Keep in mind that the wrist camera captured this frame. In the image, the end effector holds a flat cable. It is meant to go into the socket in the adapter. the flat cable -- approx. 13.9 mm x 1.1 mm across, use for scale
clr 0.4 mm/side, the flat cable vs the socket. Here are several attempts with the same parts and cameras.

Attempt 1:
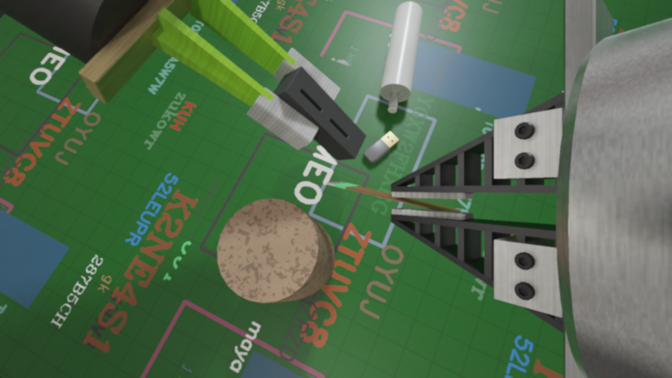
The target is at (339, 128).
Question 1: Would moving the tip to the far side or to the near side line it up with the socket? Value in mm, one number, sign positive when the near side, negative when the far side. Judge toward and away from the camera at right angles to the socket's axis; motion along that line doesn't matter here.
-16
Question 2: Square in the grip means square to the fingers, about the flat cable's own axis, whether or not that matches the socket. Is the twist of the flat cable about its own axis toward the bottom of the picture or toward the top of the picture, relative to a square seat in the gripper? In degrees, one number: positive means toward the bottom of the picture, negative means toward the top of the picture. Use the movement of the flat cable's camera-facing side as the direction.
2.4
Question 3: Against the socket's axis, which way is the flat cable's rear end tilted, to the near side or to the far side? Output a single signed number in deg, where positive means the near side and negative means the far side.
-18.0
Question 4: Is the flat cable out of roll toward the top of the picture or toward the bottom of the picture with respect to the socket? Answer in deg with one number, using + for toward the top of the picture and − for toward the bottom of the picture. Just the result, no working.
-31.9
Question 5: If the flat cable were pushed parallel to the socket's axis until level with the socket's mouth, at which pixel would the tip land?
(321, 182)
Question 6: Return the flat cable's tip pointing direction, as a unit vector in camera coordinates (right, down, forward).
[-0.85, -0.21, 0.49]
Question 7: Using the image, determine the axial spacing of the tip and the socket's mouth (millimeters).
11 mm

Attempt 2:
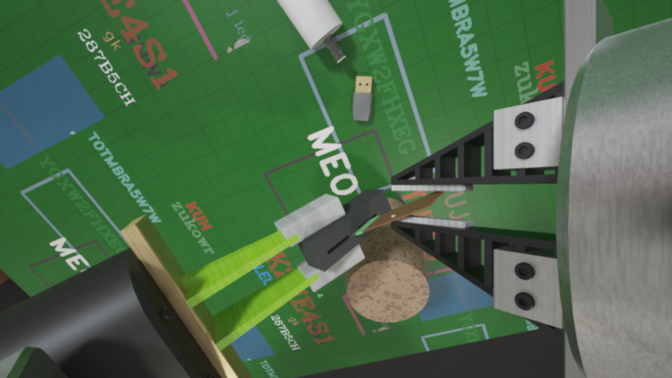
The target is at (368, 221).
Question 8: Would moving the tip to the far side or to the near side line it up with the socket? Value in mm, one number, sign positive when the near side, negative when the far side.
-5
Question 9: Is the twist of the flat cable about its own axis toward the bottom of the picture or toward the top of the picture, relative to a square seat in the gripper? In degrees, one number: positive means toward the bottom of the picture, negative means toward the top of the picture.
32.0
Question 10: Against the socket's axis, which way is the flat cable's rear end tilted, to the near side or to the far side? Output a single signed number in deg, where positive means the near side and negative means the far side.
12.3
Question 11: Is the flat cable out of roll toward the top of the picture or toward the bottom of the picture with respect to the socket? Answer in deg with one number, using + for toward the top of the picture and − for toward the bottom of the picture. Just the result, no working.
-2.5
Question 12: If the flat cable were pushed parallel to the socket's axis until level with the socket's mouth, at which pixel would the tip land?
(360, 227)
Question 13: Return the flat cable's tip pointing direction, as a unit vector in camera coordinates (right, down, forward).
[-0.41, 0.31, 0.86]
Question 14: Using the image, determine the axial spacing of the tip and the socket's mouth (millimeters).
0 mm

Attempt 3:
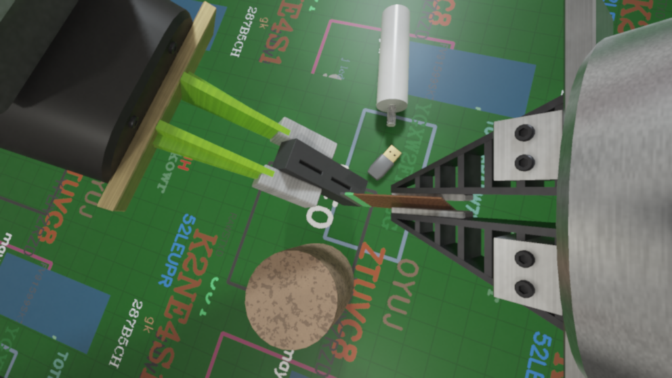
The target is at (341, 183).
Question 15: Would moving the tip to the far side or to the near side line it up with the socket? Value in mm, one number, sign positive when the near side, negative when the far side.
-4
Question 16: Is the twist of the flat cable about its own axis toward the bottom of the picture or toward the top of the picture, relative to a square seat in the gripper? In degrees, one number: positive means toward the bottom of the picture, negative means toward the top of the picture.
-26.6
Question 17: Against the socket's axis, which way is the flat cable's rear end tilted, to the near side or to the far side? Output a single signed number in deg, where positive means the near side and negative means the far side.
0.8
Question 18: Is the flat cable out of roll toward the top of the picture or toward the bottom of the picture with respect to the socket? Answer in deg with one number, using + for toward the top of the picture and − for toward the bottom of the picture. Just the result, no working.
4.2
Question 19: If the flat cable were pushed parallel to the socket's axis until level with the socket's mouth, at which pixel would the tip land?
(336, 198)
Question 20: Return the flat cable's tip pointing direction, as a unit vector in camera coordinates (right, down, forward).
[-0.60, -0.02, 0.80]
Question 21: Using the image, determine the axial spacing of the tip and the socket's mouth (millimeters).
11 mm

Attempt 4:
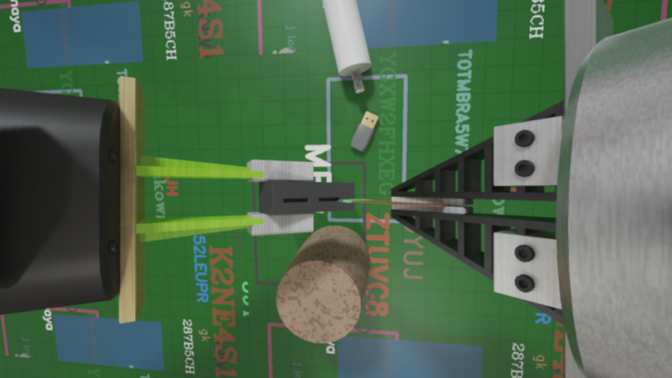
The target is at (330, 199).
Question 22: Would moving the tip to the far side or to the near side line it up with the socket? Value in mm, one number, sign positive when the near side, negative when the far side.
0
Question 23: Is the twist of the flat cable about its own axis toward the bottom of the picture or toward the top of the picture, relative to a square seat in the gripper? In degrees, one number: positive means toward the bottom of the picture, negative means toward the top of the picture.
0.0
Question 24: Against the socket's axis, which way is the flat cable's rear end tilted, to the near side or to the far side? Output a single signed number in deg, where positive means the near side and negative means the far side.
0.0
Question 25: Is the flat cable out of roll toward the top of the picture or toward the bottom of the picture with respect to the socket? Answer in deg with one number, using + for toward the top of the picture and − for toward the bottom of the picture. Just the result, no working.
0.0
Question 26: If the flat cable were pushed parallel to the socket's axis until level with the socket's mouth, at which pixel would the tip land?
(330, 199)
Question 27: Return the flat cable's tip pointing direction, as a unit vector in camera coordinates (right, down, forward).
[-0.62, 0.00, 0.79]
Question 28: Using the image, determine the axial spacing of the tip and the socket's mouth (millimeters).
16 mm

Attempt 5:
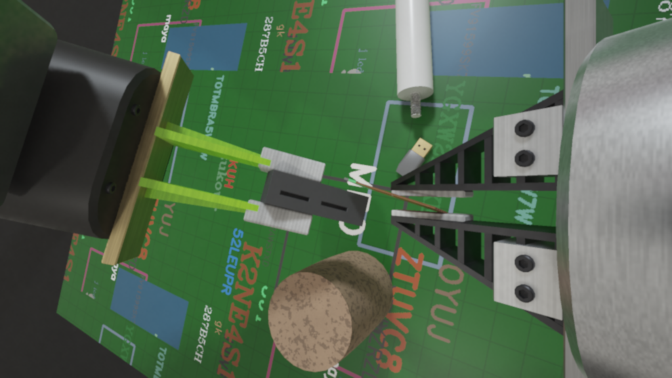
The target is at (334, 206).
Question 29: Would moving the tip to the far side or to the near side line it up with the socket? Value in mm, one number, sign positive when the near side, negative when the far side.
9
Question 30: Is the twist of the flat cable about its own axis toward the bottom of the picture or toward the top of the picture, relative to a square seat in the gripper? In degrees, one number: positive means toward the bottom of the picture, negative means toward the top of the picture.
-17.4
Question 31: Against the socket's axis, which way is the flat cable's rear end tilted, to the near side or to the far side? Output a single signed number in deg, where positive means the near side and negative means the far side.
-10.6
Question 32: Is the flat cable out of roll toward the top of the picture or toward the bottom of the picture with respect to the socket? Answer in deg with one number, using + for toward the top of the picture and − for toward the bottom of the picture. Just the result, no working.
3.7
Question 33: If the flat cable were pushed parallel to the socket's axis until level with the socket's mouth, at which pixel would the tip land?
(351, 182)
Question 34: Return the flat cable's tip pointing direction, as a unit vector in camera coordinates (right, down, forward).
[-0.53, -0.21, 0.82]
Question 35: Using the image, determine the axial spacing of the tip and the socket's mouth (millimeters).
3 mm

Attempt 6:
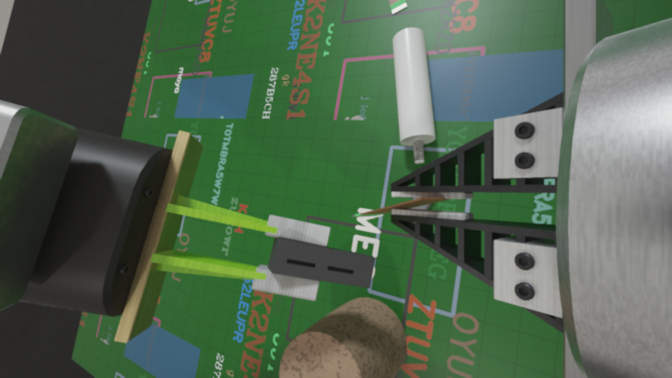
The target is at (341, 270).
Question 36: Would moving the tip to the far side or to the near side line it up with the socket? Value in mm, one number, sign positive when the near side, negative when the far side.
4
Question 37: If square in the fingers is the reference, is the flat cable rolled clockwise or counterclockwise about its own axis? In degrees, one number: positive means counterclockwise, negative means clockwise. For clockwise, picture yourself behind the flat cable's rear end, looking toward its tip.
0.6
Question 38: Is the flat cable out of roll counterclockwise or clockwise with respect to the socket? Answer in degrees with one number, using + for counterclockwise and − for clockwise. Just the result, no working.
14.9
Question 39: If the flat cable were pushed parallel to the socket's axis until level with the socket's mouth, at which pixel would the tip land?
(360, 215)
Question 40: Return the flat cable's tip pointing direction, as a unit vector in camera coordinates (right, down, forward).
[-0.36, 0.19, 0.91]
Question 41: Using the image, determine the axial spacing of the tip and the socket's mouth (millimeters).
4 mm

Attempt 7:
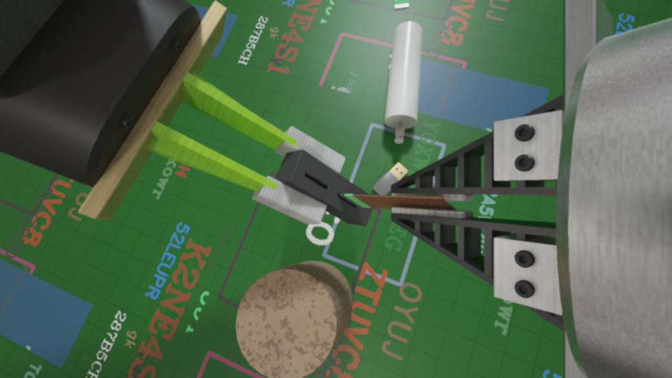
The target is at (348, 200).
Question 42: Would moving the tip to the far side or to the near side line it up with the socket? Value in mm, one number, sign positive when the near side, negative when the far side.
0
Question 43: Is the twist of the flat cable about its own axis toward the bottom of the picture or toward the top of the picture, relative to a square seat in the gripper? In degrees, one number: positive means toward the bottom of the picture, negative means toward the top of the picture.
-26.5
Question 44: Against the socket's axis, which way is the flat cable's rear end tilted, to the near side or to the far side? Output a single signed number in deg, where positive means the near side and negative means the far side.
0.3
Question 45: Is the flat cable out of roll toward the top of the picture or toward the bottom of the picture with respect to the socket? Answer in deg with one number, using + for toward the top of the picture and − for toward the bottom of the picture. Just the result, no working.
0.0
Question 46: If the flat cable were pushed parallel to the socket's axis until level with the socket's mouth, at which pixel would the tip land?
(348, 200)
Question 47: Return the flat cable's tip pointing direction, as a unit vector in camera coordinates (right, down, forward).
[-0.61, 0.00, 0.79]
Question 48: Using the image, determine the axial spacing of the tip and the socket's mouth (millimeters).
0 mm

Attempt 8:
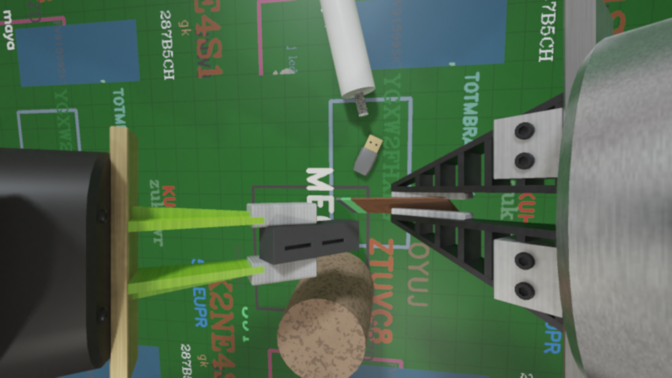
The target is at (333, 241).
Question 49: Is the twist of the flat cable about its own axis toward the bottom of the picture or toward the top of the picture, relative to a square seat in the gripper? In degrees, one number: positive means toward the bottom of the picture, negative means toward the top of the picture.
-30.1
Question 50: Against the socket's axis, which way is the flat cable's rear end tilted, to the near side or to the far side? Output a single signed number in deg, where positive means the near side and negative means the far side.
-4.7
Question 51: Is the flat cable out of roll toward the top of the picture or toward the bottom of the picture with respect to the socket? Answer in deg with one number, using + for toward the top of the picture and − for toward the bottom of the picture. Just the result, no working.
30.1
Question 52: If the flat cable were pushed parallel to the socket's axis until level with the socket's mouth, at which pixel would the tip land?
(334, 204)
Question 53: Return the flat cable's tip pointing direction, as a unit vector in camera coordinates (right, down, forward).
[-0.69, 0.04, 0.73]
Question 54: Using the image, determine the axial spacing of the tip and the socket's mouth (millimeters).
8 mm
